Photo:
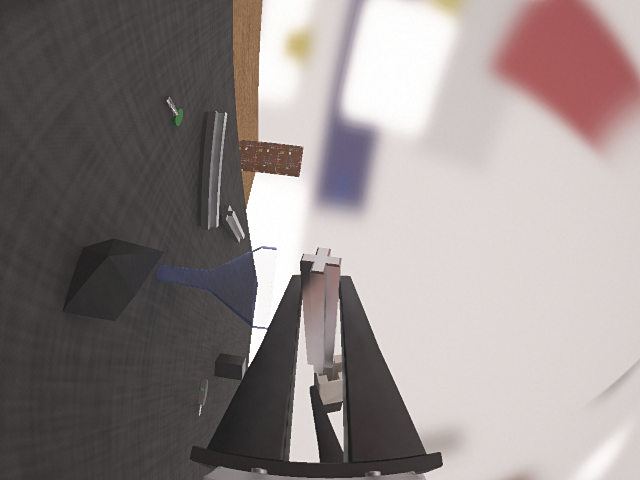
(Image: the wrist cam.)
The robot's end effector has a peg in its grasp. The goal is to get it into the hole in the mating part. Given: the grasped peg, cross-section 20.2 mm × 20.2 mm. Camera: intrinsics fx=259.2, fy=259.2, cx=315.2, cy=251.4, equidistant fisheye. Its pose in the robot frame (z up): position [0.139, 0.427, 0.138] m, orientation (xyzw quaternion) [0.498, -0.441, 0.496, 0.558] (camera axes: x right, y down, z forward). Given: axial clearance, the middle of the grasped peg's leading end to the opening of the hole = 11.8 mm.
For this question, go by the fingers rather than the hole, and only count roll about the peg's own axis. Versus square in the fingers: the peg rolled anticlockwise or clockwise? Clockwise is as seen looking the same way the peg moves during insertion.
Clockwise
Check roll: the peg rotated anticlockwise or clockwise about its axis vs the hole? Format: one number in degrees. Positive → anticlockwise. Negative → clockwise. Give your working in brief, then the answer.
Across its tip, its midline runs from [309, 361] to [331, 364]
Matched to the hole, that would run from [309, 364] to [331, 361]
So it's rolled about 22° clockwise
So: -22
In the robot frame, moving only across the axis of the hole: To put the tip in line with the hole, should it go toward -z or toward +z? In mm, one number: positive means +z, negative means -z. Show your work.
Move to the right ≈ 8.8 mm, along [0.07, 0.18, 0.98]
Move further from the camera ≈ 1.5 mm, along [0.59, -0.80, 0.11]
z: 8.8 × 0.98 + 1.5 × 0.11 = 8.8 mm
So: 8.8
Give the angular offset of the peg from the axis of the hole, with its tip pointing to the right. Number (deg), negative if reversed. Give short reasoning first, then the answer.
Tip at [320, 363]
50 mm back along its center line: [320, 328]
If it were straight, that would be at [321, 326]
The difference has a component of 0.9 px to the left
At about 1.51 px/mm, that's 0.9 / 1.51 = 0.6 mm
Its tail end leans asin(0.6 / 50) = 1° that way, so its tip points to the right
So: 1
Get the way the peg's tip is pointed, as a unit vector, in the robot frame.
[-0.78, -0.60, 0.18]
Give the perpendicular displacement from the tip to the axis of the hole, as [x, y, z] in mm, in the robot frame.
[1.5, 0.4, 8.8]
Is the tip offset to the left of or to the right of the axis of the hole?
Left
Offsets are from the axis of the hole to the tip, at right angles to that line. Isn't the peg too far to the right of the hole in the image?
No
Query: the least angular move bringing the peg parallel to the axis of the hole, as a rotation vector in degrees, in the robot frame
[0, -1, -2]
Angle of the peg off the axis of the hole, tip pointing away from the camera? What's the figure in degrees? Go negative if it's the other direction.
2
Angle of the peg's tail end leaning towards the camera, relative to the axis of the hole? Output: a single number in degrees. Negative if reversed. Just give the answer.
2
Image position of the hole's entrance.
[330, 368]
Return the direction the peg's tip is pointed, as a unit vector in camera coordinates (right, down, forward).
[0.01, 0.79, 0.61]
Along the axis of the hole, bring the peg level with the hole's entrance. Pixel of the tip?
[320, 369]
